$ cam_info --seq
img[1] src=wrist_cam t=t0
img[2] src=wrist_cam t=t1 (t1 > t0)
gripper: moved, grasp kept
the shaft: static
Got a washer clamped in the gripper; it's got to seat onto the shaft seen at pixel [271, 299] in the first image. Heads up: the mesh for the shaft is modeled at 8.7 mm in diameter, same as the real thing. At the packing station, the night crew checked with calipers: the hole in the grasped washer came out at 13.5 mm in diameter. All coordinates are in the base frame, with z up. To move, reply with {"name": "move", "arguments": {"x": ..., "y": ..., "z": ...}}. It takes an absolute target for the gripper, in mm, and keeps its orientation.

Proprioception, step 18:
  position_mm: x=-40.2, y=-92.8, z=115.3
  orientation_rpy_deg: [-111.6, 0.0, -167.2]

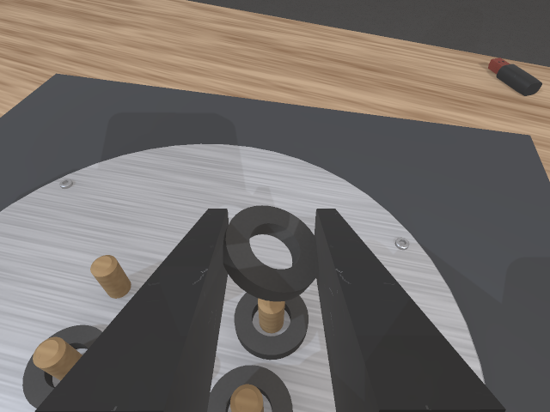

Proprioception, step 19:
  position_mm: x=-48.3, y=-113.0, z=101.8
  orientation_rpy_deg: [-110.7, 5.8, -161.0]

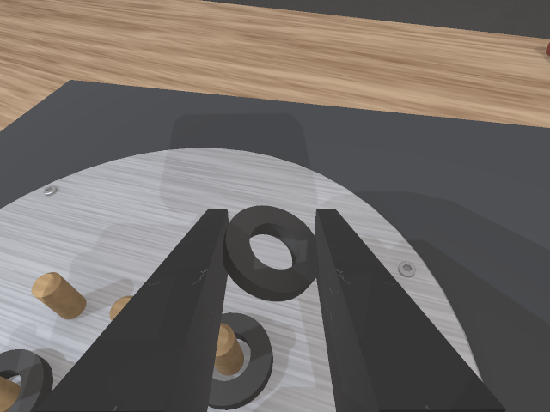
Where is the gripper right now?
x=-48.3, y=-113.0, z=101.8
